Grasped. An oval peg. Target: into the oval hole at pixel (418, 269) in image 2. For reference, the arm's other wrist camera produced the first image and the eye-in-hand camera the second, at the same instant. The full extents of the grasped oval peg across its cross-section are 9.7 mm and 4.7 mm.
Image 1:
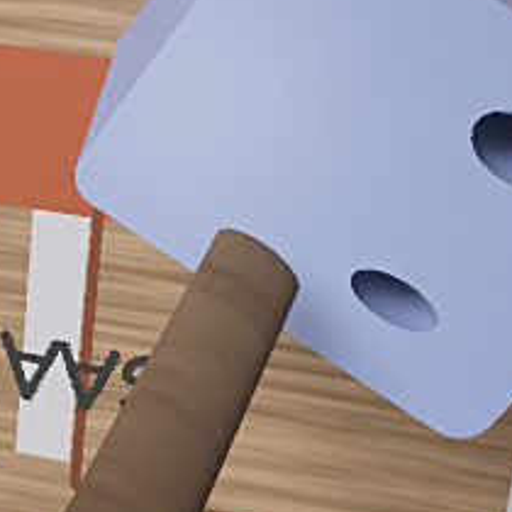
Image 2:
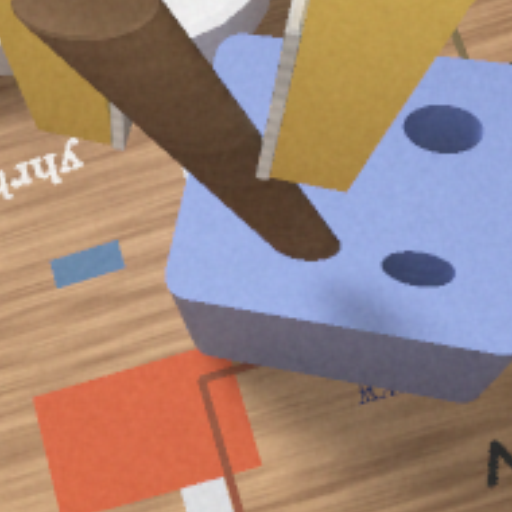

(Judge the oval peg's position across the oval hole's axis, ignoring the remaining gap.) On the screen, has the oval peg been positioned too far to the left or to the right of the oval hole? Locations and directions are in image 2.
It has been positioned too far to the left.

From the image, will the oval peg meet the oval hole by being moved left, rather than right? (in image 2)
No

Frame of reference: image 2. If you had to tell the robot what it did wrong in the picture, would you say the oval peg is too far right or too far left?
I'd say it's too far left.

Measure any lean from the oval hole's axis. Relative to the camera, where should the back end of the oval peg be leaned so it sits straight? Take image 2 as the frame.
Away from the camera

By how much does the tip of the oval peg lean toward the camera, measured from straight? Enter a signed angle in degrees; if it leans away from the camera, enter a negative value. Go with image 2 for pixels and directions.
-10°

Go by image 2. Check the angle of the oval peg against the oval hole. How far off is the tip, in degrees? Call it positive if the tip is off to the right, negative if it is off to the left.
+8°

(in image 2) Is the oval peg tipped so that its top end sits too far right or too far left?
left
